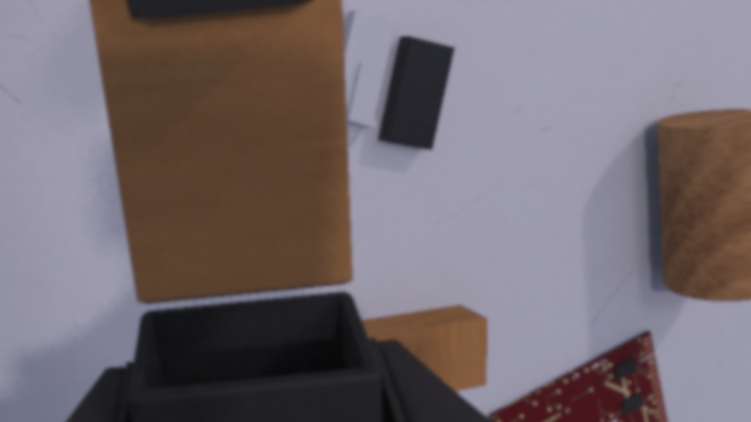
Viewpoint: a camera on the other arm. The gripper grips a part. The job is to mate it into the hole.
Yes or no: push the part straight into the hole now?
Yes. It's lined up and straight, so guide it straight in.

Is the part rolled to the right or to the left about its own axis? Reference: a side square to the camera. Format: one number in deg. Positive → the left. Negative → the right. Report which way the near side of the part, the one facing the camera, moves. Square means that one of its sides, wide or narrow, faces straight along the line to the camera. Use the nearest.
0.0

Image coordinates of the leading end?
(242, 268)

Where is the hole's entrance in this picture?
(249, 338)

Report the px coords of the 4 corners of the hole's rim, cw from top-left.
(151, 314), (341, 295), (365, 368), (141, 390)

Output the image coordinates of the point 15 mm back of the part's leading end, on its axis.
(229, 134)

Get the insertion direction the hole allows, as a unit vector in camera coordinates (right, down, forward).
[0.09, 0.93, 0.36]

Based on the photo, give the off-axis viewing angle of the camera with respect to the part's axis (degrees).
62.8 degrees

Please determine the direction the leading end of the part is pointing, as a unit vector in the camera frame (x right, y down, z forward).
[0.09, 0.93, 0.36]

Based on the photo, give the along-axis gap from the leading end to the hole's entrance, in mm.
8.9 mm

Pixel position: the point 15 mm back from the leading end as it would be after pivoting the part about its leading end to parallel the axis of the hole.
(229, 134)

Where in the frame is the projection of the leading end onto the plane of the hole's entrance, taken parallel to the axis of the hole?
(249, 338)
